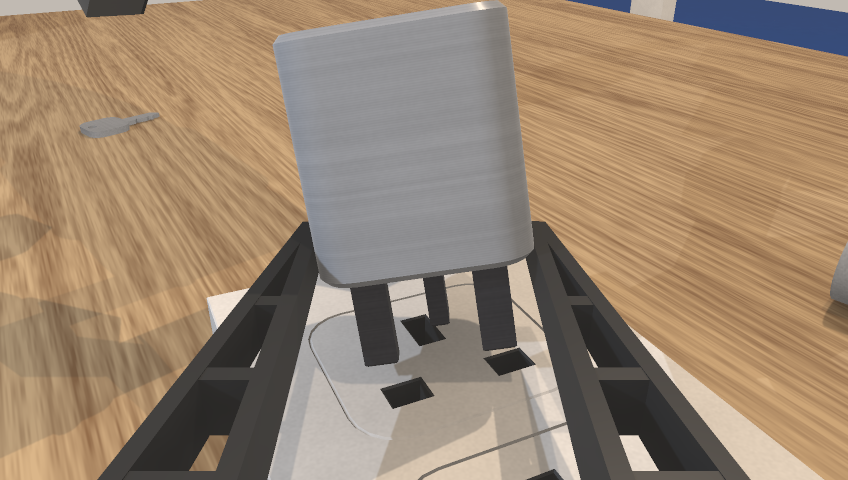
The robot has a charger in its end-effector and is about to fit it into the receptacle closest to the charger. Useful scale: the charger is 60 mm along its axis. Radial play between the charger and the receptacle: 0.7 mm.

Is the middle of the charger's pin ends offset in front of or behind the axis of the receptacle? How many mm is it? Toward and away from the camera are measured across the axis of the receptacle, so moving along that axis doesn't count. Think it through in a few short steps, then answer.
Tip at (440, 333), receptacle at (438, 349)
Gap along the axis ≈ 3.7 mm
Pushed straight in, it lands at (440, 348)
Its miss has a component of 0.9 px away from the viewer
Scale that way ≈ 2.98 px/mm
Offset = 0.9 / 2.98 = 0.3 mm
=> Behind, 0.3 mm
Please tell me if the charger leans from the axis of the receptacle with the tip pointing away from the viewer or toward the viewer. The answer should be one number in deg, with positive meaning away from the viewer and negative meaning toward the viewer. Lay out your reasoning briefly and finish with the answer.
If it were straight, the charger would be seen about 55° from end-on
It's seen about 67° from end-on
Its upper end leans 67 - 55 = 12° away from the viewer, so its tip points toward the viewer
=> -12
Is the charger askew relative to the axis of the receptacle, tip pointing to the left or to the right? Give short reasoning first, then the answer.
Tip at (440, 333)
50 mm back along its center line: (400, 79)
If it were straight, that would be at (443, 85)
The difference has a component of 45.1 px to the left
At about 5.76 px/mm, that's 45.1 / 5.76 = 7.8 mm
Its upper end leans asin(7.8 / 50) = 9° that way, so its tip points to the right
=> Right
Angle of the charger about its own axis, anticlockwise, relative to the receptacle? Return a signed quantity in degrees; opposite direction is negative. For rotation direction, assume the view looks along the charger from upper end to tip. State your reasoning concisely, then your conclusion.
Across its tip, its midline runs from (371, 342) to (510, 323)
Matched to the receptacle, that would run from (374, 354) to (501, 313)
So it's rolled about 25° clockwise
=> -25
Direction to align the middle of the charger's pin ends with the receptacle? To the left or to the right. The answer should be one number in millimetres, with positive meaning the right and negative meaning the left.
-0.4
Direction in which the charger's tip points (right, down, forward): [0.15, 0.95, 0.27]
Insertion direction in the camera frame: [0.00, 0.89, 0.46]
